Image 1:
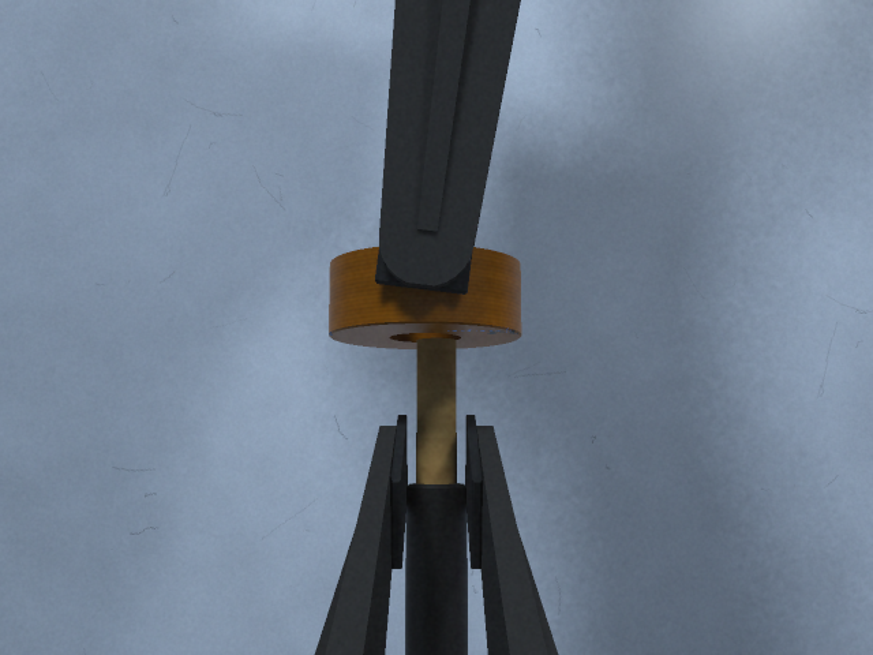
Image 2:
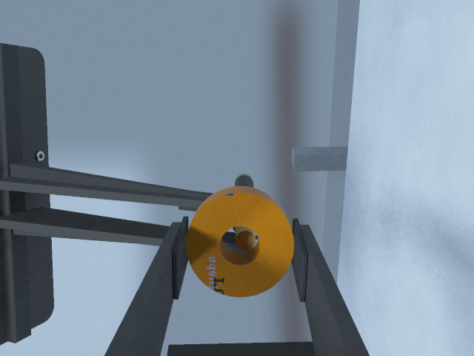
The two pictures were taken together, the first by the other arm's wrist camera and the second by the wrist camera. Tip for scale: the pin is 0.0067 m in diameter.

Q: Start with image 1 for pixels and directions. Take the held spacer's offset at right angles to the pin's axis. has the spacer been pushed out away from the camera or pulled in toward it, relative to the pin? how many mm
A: pulled in toward the camera, 2 mm

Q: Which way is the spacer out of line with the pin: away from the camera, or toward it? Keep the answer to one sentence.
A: It is out of line toward the camera.

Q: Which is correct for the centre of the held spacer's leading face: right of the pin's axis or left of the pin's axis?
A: Left

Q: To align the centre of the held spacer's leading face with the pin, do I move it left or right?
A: Right

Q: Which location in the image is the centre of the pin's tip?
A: (436, 340)

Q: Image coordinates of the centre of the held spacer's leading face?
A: (425, 337)

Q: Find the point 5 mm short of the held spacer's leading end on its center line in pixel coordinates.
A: (425, 308)

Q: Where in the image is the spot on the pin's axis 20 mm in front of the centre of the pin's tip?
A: (436, 225)

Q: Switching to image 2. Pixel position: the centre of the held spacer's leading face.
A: (240, 235)

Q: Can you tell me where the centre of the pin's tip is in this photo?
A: (245, 240)

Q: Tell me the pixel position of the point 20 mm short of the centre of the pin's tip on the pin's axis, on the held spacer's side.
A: (246, 260)

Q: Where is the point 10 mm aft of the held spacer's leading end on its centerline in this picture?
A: (240, 243)

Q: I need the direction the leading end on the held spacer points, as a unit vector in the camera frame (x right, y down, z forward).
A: [0.01, -0.15, 0.99]

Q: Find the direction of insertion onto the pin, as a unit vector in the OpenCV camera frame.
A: [0.01, -0.15, 0.99]

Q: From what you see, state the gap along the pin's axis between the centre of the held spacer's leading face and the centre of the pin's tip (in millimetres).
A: 0

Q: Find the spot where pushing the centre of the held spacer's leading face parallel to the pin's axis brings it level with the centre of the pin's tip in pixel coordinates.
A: (240, 234)

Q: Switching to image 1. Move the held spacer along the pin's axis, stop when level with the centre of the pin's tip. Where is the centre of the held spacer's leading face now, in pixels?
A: (425, 339)
